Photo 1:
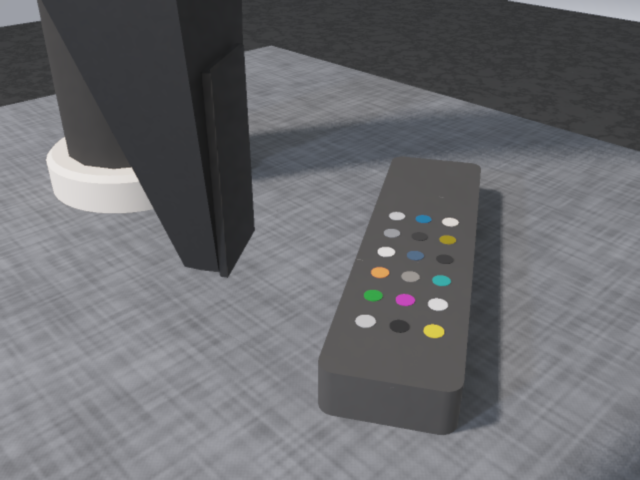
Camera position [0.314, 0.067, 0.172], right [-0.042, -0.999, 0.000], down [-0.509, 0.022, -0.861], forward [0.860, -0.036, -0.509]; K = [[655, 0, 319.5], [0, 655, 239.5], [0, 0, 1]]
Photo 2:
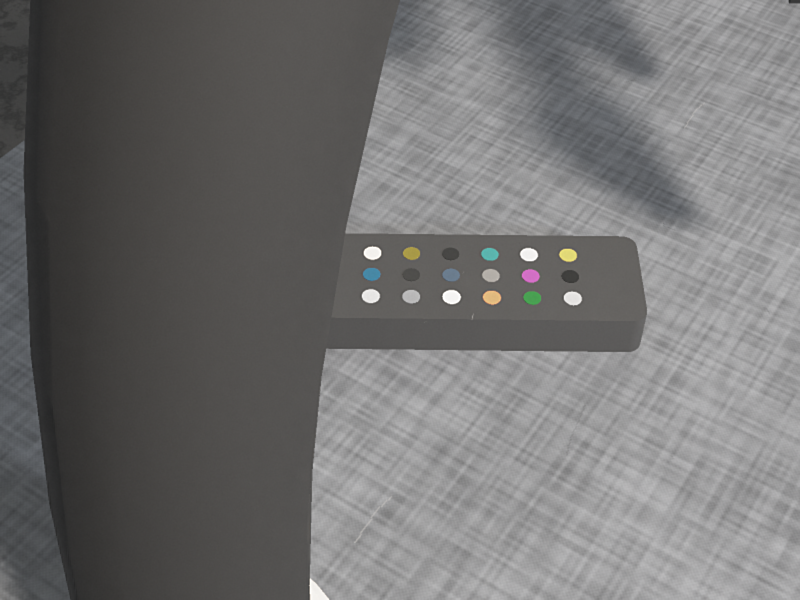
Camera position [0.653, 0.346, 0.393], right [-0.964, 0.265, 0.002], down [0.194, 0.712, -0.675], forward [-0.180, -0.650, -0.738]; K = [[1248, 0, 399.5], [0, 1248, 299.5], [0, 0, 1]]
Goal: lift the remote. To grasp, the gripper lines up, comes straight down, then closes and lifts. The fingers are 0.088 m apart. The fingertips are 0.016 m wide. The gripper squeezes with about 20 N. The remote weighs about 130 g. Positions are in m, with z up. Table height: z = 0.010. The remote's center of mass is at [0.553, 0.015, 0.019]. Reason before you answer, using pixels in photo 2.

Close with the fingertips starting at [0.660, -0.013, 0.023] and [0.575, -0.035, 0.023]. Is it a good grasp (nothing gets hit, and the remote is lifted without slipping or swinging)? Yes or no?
Open fingertips: [146, 287] and [339, 213]
Their height above the table: 0.013 m
Way in: clear.
The fingers overlap it by 0.005 m from their tips.
They meet a corner or a slope.
That's too steep for friction to hold.
Answer: No
